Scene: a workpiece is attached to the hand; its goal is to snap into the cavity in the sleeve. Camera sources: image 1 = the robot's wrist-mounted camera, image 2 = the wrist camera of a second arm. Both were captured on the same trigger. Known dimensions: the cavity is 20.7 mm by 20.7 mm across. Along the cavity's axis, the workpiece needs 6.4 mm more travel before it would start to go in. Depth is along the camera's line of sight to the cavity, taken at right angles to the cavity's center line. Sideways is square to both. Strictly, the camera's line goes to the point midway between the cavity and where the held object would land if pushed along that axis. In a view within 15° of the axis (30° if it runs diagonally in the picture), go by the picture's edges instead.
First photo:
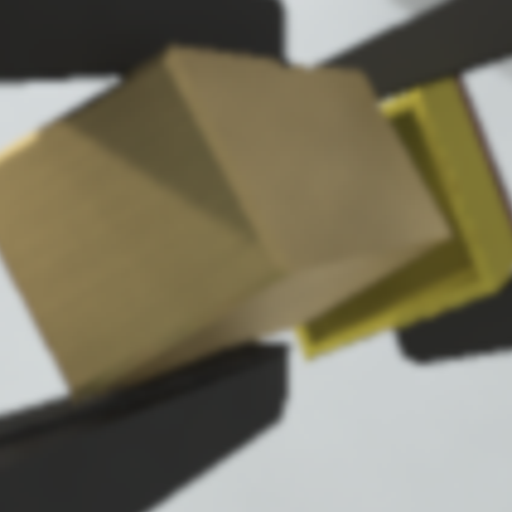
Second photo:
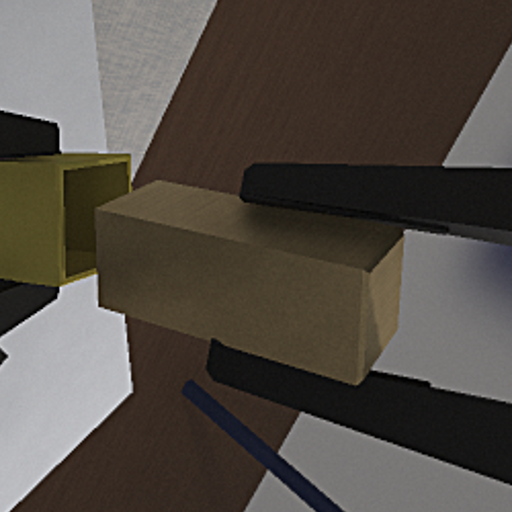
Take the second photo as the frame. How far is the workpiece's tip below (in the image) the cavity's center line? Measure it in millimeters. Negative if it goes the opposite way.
+4

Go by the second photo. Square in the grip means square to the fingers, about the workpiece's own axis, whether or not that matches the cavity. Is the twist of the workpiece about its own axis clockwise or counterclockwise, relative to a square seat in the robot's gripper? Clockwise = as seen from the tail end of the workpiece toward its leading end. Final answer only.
counterclockwise

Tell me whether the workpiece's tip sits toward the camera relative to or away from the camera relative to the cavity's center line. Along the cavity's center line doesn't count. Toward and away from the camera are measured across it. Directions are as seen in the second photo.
away

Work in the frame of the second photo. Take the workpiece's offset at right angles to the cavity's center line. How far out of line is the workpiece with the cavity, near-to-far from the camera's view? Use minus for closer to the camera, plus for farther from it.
+1 mm

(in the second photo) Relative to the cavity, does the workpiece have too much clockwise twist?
No.

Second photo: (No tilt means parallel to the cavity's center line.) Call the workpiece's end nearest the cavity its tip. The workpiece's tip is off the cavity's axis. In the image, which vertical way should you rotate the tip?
Down

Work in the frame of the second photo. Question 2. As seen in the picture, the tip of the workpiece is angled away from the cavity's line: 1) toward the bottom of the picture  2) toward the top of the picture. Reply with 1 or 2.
2

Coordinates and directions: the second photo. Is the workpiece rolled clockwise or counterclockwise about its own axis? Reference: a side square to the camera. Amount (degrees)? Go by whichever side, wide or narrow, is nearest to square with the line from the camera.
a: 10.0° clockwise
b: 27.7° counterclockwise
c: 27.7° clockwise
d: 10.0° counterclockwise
b
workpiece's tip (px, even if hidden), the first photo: [329, 200]
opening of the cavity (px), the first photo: [362, 227]
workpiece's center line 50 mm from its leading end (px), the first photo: [138, 222]
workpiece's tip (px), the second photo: [125, 239]
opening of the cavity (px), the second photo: [98, 216]
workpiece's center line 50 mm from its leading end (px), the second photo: [364, 298]
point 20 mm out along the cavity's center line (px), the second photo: [182, 222]
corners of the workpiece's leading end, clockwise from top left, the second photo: [94, 210], [151, 184], [153, 265], [97, 300]
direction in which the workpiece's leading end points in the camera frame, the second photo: [-0.88, -0.13, 0.46]
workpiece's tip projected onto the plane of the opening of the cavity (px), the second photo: [100, 237]
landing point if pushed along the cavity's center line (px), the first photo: [345, 191]
